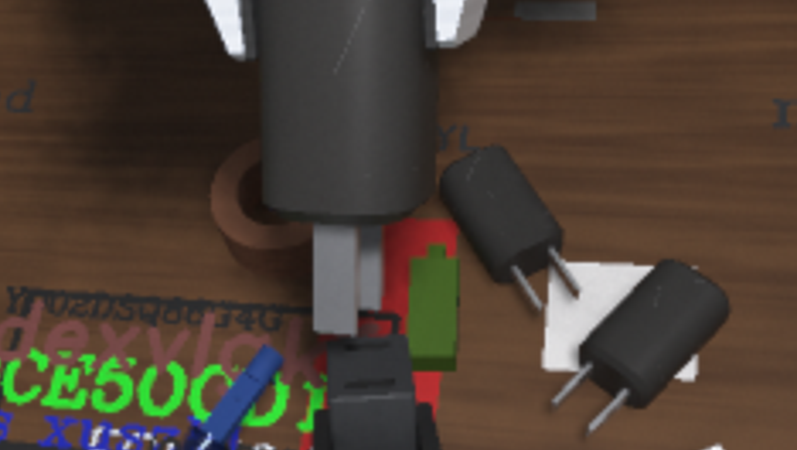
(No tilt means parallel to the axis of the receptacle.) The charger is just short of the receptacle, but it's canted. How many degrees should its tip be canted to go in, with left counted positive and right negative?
-4.7°
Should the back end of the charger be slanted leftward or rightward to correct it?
It should be slanted leftward.
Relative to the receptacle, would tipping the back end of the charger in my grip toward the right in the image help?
No
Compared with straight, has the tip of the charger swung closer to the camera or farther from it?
closer
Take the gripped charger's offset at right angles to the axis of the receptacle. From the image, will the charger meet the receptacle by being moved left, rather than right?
No
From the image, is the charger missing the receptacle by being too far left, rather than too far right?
Yes
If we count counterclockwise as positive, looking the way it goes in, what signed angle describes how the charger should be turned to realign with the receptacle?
18.0°
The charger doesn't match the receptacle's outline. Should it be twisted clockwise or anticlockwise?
anticlockwise
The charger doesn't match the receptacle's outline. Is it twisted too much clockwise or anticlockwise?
clockwise
